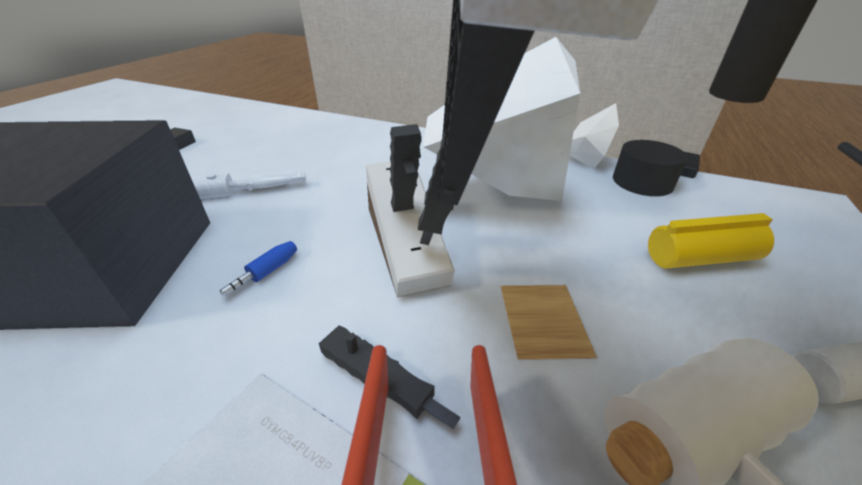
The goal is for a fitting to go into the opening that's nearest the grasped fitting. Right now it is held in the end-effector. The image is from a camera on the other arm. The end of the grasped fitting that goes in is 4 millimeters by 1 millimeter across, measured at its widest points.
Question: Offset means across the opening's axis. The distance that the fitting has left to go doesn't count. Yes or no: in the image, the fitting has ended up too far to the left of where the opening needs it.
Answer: No
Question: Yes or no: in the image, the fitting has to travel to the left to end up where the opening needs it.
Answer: Yes
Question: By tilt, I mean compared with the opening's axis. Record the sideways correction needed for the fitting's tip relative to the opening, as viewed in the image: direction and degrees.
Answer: Right, 7°
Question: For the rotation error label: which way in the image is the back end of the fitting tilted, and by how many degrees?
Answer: Right, 7°
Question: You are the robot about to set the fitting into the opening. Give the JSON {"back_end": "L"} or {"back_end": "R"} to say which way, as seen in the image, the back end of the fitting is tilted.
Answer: {"back_end": "R"}
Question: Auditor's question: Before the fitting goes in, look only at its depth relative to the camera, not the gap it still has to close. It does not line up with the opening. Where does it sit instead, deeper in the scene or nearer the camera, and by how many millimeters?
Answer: Deeper in the scene, 1.5 mm
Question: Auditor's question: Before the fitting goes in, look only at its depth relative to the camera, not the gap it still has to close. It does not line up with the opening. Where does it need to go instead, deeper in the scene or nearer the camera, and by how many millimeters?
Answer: Nearer the camera, 1.5 mm
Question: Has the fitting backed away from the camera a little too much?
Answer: Yes
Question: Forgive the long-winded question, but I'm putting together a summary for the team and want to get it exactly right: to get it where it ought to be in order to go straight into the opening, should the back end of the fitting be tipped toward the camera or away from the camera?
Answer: Toward
